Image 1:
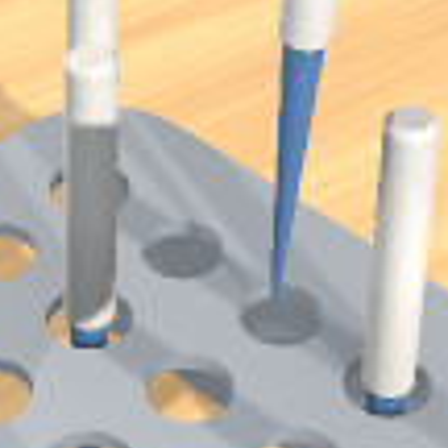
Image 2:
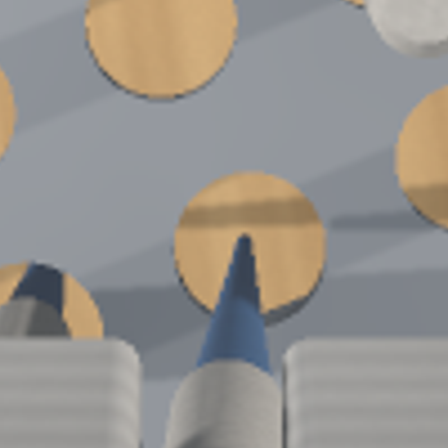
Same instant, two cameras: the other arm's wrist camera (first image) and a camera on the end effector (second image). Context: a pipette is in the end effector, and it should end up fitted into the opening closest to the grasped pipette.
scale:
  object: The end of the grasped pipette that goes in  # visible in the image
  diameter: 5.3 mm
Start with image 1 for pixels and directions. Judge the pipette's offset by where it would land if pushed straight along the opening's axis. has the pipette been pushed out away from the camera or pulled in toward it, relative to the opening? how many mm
pulled in toward the camera, 1.1 mm
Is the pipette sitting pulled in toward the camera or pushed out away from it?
Pulled in toward the camera, 1.1 mm.
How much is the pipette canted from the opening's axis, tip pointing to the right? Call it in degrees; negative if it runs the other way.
-2
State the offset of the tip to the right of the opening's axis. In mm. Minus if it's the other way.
-1.0
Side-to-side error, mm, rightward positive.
-1.0 mm
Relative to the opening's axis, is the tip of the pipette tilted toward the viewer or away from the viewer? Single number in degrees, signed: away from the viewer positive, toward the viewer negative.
1
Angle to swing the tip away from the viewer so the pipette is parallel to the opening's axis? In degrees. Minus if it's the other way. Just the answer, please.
-1
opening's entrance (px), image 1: (281, 314)
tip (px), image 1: (274, 296)
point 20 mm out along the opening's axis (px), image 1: (289, 193)
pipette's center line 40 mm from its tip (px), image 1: (303, 45)
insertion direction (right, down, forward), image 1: [-0.04, 0.89, 0.46]
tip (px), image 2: (244, 241)
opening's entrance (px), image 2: (250, 250)
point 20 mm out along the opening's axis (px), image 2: (254, 315)
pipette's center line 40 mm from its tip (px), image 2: (229, 410)
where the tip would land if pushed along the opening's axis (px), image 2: (243, 230)
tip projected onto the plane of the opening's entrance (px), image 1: (273, 320)
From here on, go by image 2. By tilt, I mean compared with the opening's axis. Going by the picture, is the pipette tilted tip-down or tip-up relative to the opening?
tip-up
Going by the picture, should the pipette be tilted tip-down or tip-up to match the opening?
tip-down
